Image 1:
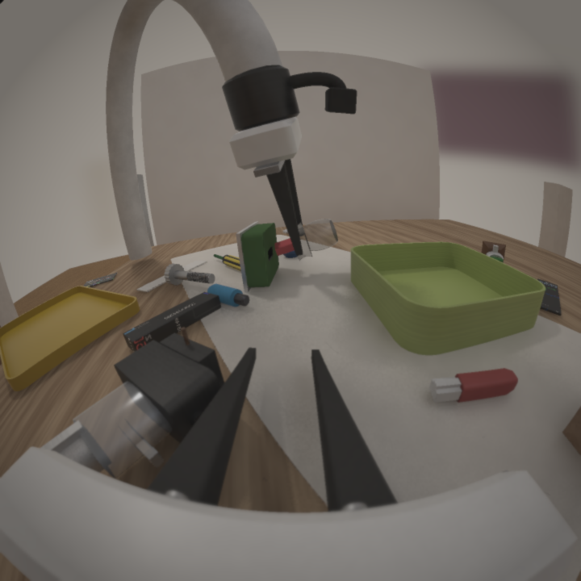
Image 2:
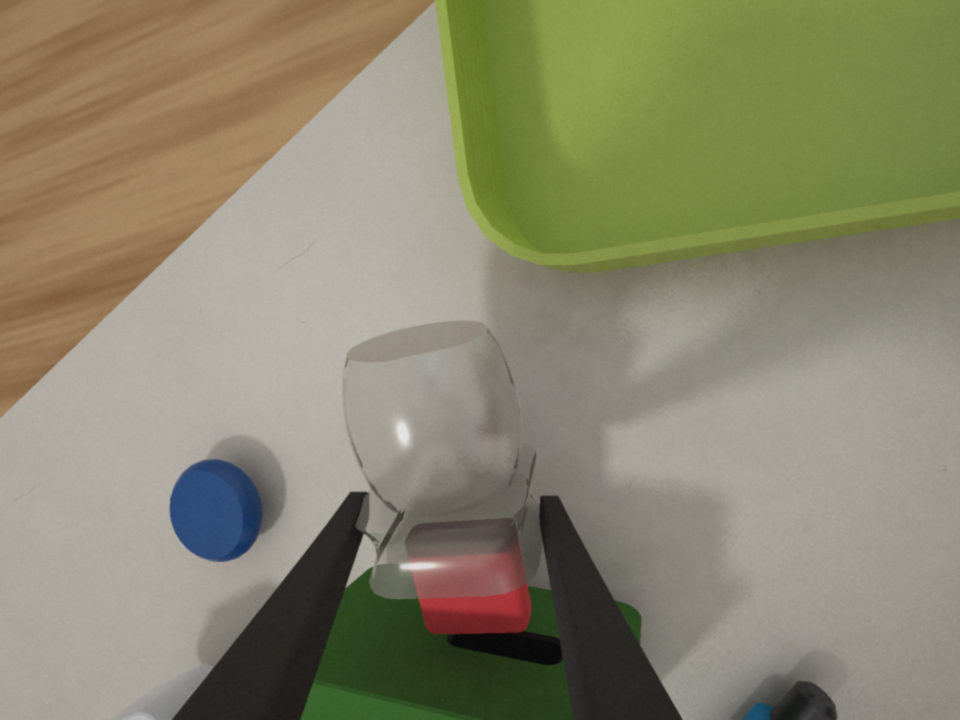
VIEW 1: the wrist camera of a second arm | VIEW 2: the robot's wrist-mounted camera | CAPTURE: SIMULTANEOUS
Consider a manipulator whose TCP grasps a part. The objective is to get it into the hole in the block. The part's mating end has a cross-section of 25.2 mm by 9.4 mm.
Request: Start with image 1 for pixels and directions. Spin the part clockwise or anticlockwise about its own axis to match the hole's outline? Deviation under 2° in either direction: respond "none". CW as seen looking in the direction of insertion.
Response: clockwise
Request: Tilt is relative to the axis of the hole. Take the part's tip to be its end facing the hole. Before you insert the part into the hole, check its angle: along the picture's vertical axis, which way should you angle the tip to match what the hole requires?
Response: Up
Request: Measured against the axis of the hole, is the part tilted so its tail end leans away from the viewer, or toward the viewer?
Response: away
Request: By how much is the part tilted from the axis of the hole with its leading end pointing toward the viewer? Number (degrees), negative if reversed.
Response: 4.8
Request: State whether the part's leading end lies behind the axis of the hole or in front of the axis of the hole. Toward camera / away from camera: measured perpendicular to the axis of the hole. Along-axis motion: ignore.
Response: behind
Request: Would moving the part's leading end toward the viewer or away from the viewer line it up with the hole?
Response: toward
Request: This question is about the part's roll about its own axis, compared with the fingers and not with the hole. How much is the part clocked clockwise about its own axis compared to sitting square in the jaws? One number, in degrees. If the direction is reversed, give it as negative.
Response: 10.6
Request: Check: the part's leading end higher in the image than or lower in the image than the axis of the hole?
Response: higher
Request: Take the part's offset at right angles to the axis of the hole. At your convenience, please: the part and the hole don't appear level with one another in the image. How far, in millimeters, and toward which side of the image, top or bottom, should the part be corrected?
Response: Toward the bottom, 4.3 mm
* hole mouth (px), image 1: [270, 253]
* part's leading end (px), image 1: [276, 249]
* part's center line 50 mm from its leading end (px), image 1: [317, 235]
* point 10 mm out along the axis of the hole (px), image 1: [279, 252]
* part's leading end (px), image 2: [479, 620]
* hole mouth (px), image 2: [506, 641]
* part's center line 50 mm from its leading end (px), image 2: [436, 429]
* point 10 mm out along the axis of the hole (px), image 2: [507, 602]
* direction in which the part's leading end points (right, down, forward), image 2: [0.19, 0.94, 0.28]
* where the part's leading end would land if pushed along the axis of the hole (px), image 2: [478, 643]
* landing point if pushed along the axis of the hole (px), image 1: [271, 249]
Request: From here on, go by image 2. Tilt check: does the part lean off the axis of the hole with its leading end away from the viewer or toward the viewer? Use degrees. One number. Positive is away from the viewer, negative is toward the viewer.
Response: 11.3
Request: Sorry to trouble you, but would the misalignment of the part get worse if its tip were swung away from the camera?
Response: Yes
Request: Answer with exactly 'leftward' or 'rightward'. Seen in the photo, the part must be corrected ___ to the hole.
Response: rightward
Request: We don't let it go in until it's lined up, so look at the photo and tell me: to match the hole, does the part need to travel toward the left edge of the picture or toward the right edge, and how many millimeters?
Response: Toward the right edge, 6.6 mm
